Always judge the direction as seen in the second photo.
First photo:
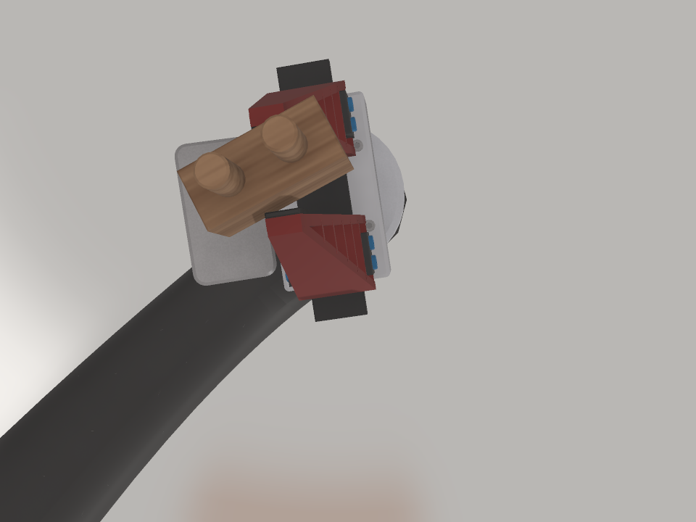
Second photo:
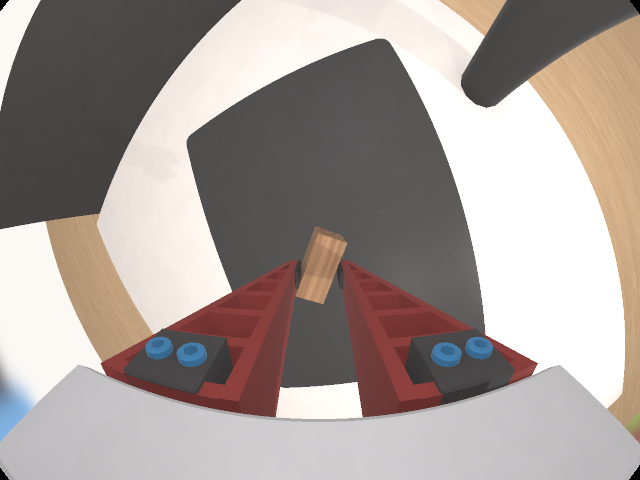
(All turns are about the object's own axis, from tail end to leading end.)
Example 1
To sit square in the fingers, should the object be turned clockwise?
no

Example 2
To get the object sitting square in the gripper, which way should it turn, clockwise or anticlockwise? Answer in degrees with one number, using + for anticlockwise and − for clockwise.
20
